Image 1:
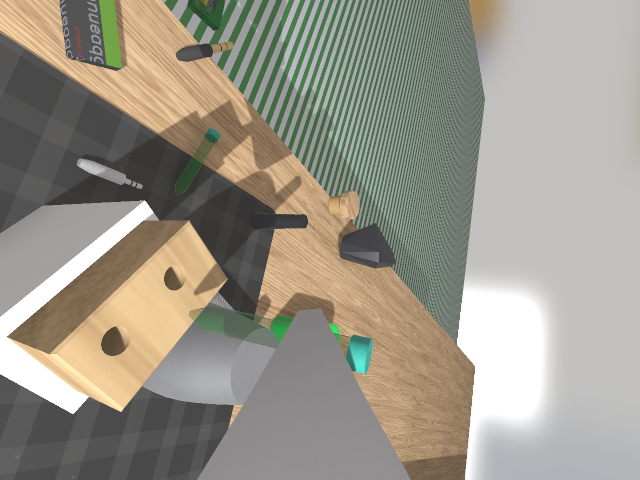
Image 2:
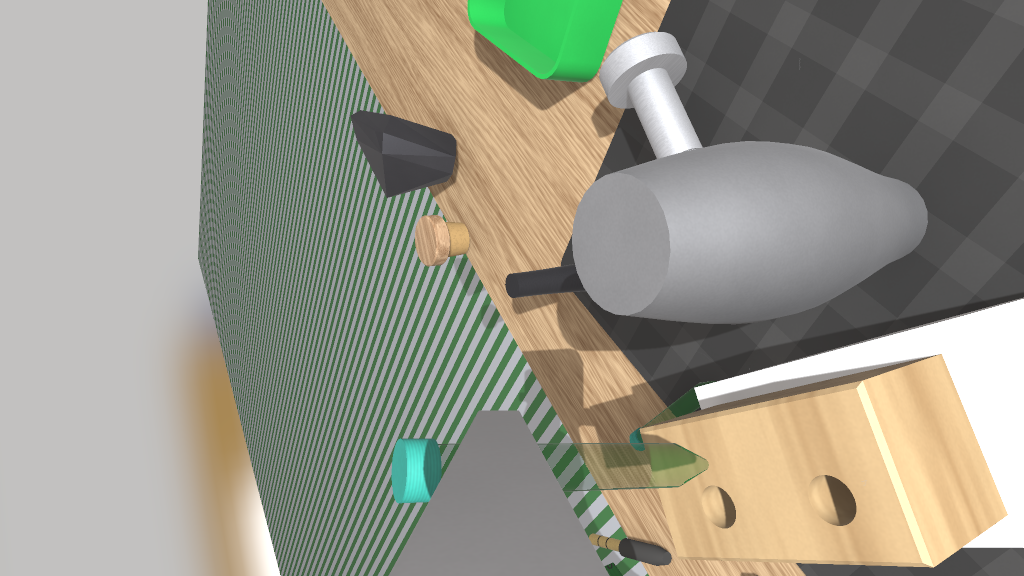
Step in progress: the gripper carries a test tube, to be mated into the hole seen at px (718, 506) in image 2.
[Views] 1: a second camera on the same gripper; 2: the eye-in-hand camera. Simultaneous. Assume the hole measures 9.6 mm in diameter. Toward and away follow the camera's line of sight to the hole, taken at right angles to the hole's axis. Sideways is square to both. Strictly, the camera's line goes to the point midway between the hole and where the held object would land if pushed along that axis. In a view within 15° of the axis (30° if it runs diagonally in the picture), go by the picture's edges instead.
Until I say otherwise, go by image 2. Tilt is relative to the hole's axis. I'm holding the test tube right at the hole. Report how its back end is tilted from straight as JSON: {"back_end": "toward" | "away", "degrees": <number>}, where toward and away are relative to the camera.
{"back_end": "away", "degrees": 3.3}

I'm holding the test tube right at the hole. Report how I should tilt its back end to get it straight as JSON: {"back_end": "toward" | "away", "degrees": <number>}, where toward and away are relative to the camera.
{"back_end": "toward", "degrees": 3.3}

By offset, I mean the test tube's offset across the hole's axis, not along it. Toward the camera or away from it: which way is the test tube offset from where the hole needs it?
Toward

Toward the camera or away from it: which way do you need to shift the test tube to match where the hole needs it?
Away

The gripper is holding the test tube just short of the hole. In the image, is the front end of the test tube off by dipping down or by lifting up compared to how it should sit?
down

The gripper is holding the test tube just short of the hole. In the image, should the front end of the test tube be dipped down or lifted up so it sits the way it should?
up

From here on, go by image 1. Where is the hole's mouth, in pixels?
(175, 277)

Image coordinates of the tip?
(190, 313)

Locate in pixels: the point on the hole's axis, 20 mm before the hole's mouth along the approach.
(212, 282)

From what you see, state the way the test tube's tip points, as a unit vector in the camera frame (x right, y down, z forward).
[-0.94, -0.14, 0.31]

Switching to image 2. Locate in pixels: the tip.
(705, 464)

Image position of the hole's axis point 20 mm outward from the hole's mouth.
(655, 534)

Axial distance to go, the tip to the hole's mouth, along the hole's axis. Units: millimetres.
7.1 mm

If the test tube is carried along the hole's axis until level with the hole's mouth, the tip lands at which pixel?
(726, 456)

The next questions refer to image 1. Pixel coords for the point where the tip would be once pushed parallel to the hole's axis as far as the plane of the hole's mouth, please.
(178, 311)

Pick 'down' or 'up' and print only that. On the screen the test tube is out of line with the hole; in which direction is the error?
down

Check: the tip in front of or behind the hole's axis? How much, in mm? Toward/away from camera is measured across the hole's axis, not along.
4.7 mm behind

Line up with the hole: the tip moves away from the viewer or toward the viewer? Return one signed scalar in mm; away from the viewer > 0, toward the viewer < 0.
-4.7
